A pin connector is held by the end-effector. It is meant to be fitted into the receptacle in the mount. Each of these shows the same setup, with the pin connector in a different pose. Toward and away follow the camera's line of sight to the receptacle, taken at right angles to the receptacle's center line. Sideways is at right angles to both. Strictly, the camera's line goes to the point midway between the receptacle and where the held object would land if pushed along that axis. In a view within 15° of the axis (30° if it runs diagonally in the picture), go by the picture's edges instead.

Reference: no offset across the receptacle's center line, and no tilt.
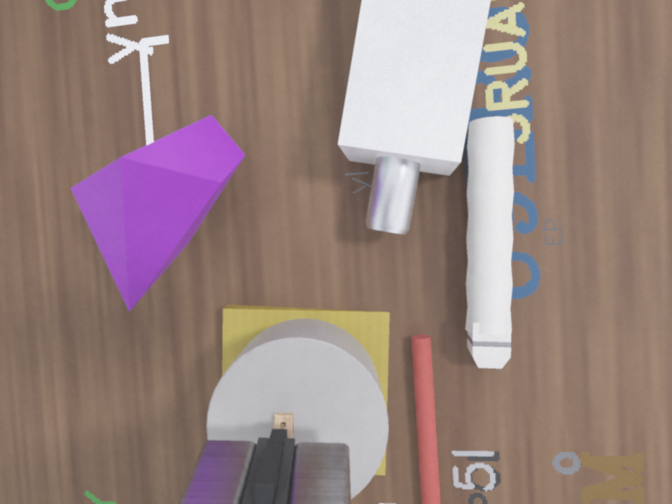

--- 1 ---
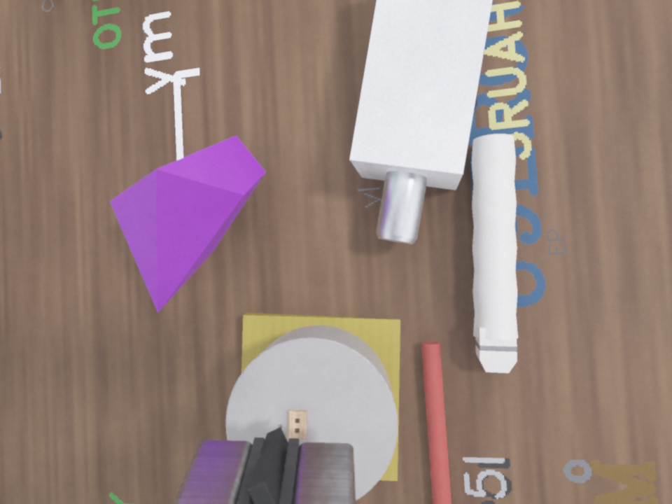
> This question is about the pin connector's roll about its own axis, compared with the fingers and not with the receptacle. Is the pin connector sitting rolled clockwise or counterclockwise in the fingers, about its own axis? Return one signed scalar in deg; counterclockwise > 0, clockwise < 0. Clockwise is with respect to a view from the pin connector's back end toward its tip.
27
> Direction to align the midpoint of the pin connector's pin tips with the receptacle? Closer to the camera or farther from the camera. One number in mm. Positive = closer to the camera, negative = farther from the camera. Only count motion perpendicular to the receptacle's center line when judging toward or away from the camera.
-0.1
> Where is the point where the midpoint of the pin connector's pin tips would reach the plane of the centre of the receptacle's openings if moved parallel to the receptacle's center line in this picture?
(286, 421)
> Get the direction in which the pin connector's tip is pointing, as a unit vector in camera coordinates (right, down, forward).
[0.00, -0.04, 1.00]

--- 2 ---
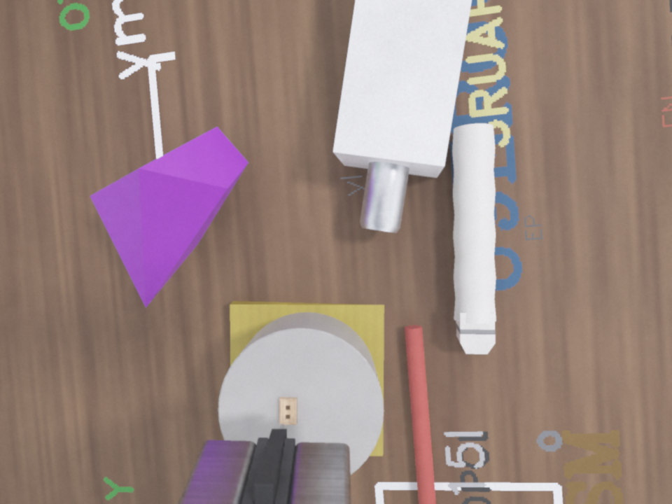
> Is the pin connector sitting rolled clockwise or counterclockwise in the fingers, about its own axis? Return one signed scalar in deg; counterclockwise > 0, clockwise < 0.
1
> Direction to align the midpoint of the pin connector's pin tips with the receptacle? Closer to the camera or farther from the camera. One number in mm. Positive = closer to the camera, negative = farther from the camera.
-0.1
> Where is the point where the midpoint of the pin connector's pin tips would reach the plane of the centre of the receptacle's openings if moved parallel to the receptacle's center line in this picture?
(287, 412)
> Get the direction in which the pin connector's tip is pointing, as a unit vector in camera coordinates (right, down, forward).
[0.00, -0.05, 1.00]

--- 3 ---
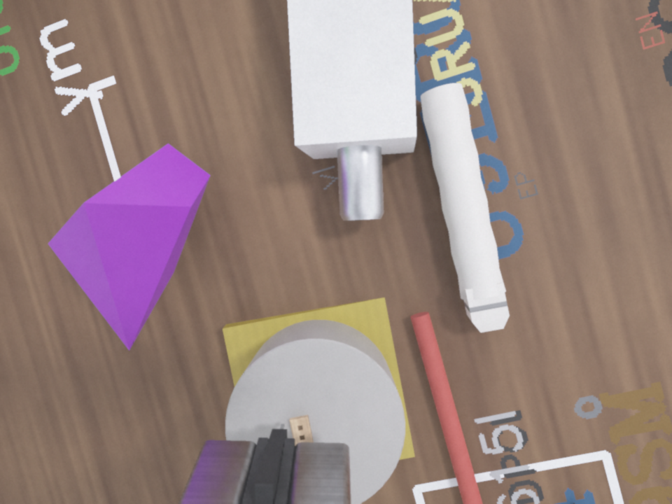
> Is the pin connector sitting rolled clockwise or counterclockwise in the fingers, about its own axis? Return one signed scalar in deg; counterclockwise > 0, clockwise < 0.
0
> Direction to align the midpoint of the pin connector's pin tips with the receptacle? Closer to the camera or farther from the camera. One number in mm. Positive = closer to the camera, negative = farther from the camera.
-0.3
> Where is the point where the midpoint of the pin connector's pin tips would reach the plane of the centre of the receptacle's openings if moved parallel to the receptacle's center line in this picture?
(283, 428)
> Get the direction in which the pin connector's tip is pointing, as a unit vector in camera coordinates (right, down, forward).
[0.00, -0.04, 1.00]

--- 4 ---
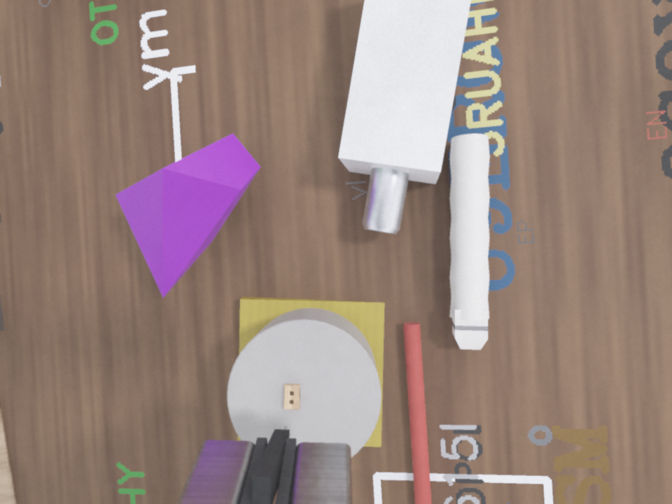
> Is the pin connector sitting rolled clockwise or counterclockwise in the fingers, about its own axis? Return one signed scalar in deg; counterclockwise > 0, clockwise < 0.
0
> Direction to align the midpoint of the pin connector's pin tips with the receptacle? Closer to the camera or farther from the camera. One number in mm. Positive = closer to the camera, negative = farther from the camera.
1.3
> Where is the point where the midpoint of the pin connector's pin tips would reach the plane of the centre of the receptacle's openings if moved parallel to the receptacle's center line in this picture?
(295, 403)
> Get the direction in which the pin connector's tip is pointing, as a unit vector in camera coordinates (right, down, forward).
[0.05, 0.02, 1.00]

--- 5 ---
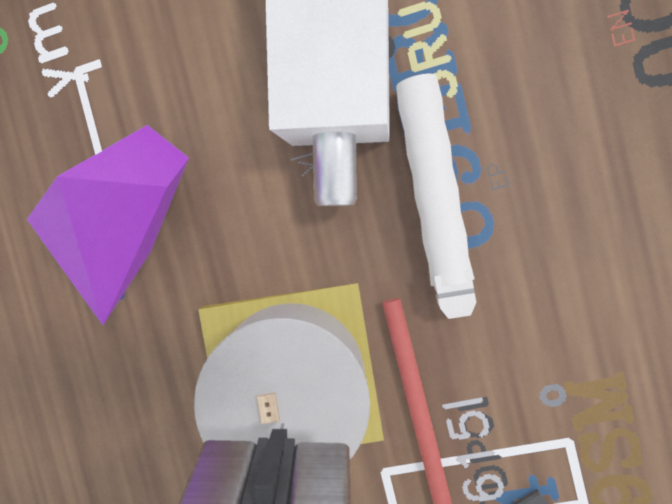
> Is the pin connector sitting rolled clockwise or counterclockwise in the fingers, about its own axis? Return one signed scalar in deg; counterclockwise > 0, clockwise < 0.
0
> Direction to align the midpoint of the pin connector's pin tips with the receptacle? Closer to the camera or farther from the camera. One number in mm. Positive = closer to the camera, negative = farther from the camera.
1.7
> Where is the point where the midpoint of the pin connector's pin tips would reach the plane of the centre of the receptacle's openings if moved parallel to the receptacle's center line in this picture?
(284, 422)
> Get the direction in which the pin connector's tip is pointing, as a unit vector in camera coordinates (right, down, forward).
[0.00, -0.06, 1.00]

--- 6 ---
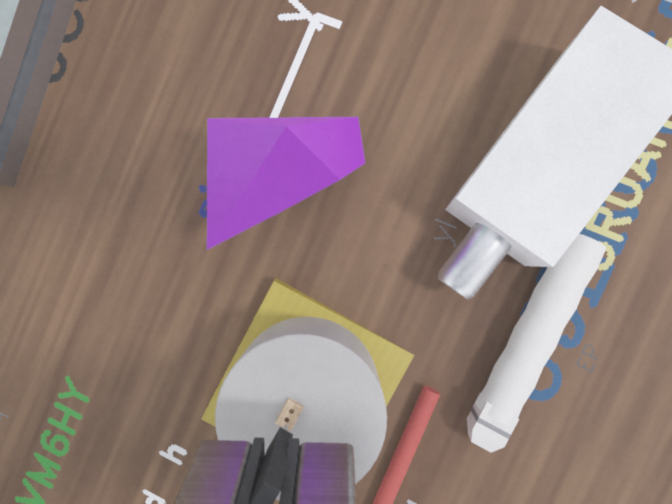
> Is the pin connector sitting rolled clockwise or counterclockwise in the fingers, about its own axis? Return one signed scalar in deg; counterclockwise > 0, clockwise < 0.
-29
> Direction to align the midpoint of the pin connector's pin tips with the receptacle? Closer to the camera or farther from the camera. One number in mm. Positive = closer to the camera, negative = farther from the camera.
1.0
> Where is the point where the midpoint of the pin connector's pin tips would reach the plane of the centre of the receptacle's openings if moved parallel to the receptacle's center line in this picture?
(286, 419)
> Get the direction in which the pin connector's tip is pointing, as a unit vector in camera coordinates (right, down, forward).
[0.00, -0.04, 1.00]
